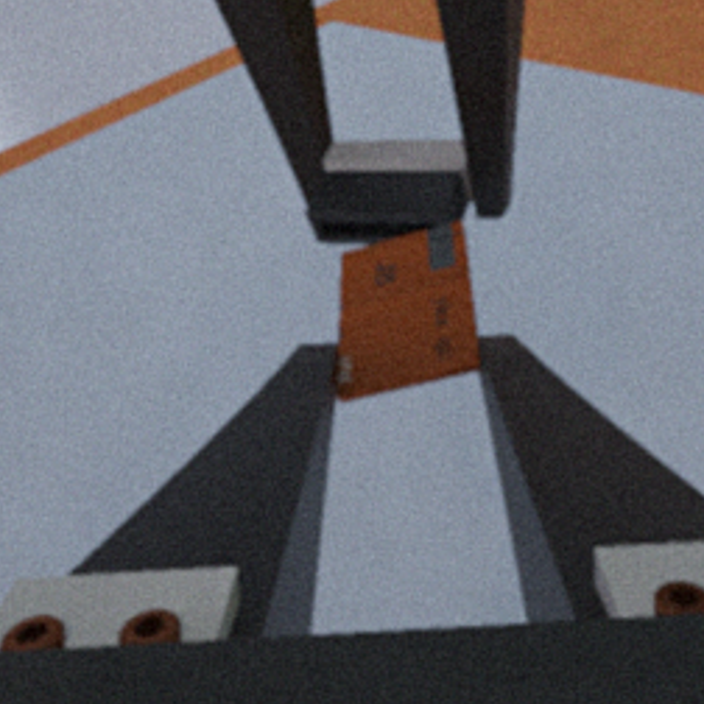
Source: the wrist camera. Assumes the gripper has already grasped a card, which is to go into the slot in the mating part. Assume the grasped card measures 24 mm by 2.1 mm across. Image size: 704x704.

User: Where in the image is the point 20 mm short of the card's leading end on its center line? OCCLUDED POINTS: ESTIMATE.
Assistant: [406, 324]
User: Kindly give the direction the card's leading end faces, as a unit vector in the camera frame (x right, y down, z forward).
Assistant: [-0.04, -0.63, 0.78]
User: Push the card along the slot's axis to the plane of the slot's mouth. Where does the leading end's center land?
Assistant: [415, 210]
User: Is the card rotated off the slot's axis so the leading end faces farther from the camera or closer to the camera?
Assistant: Farther
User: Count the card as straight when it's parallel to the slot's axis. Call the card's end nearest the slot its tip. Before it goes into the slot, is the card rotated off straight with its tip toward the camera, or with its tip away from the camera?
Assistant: It's rotated with its tip away from the camera.
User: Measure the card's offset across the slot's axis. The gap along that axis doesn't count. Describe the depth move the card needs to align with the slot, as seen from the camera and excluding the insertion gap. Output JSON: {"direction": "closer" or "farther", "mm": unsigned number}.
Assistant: {"direction": "farther", "mm": 10.8}
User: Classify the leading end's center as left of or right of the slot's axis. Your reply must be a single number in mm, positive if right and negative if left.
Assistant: 5.3
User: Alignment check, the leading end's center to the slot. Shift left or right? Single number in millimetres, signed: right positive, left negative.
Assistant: -5.3
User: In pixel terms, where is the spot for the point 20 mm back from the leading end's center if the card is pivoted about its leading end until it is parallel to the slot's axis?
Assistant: [366, 322]
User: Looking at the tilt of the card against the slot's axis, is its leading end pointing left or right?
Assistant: Left
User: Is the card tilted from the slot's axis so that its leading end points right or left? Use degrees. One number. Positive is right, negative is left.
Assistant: -18
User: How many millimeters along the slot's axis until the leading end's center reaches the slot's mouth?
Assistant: 8.2 mm
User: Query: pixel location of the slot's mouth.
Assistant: [376, 231]
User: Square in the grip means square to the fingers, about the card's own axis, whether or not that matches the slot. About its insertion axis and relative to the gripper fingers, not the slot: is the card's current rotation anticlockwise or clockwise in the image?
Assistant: anticlockwise
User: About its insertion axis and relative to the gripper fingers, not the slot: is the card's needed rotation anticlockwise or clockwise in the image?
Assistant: clockwise
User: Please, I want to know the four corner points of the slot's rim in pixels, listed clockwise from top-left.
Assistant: [317, 222], [433, 225], [438, 240], [323, 237]
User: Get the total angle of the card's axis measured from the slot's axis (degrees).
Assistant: 20
